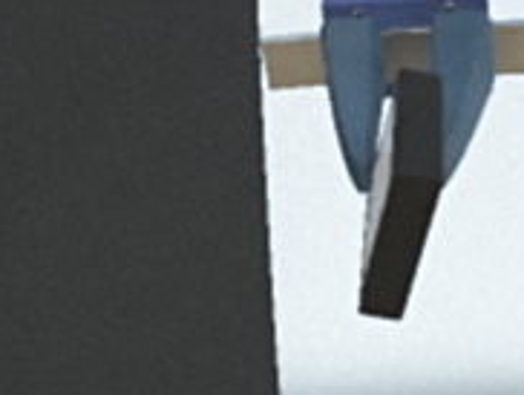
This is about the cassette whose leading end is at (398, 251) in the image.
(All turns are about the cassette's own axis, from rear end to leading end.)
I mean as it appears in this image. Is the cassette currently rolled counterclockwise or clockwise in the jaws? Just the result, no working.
clockwise

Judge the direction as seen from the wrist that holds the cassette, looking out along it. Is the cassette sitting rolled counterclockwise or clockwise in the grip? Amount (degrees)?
counterclockwise, 17 degrees

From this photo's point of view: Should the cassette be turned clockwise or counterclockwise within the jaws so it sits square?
counterclockwise
